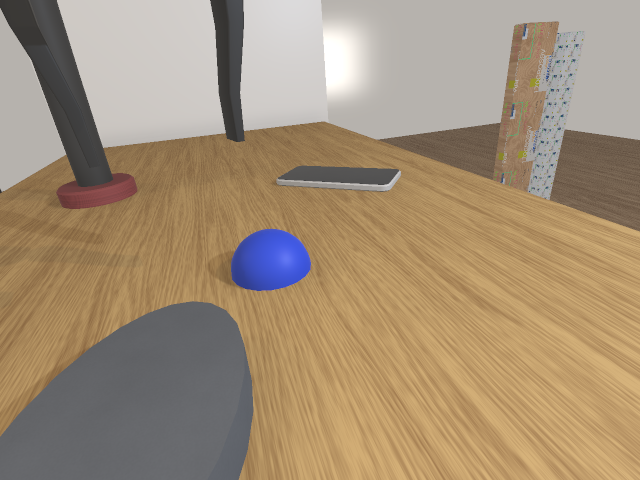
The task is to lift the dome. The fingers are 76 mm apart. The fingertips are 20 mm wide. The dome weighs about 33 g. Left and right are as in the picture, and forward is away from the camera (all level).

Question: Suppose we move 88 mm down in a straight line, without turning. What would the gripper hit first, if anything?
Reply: The dome
